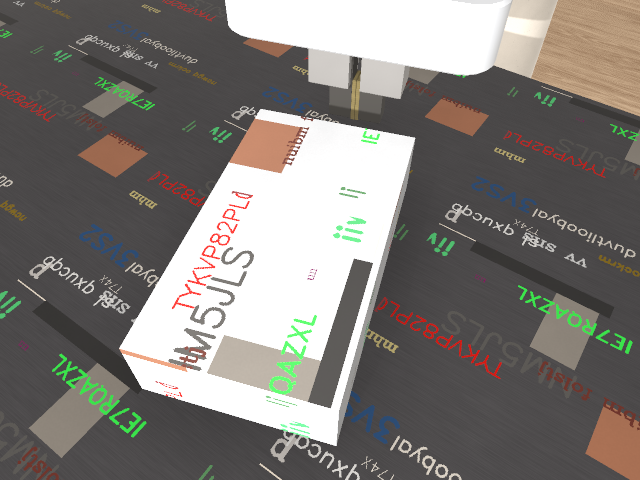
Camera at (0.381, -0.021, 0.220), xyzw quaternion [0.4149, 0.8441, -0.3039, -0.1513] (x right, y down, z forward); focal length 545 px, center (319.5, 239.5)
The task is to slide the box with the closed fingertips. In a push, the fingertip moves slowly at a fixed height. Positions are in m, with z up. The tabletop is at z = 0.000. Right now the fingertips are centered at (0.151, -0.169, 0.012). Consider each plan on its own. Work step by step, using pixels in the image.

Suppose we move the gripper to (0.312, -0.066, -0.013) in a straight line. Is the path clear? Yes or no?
Path of the gripper's tip: (356, 114) to (331, 440)
Height above the table: 0.012 m to -0.013 m
After 0.030 m, a finger hits the box at (400, 135).
Answer: No

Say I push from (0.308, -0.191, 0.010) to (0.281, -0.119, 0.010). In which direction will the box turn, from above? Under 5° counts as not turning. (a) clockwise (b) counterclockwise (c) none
Center of mass: (292, 250)
Path: (131, 259) to (281, 297)
Looking along the push, its line passes 0.022 m right of the center of mass.
Pushing on the right turns it counterclockwise.
Answer: b

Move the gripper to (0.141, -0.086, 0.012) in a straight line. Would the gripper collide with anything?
Path of the gripper's tip: (356, 114) to (487, 161)
Height above the table: 0.012 m to 0.012 m
Nothing is in the way.
Answer: No.

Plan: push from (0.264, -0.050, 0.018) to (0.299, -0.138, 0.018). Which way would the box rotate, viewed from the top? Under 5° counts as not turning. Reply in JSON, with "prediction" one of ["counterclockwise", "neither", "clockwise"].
Center of mass: (292, 250)
Path: (434, 346) to (223, 293)
Looking along the push, its line passes 0.032 m left of the center of mass.
Pushing on the left turns it clockwise.
Answer: {"prediction": "clockwise"}

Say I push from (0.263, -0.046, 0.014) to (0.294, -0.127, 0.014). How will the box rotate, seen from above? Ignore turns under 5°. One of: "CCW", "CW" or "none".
Center of mass: (292, 250)
Path: (442, 354) to (248, 305)
Looking along the push, its line passes 0.032 m left of the center of mass.
Pushing on the left turns it clockwise.
Answer: CW
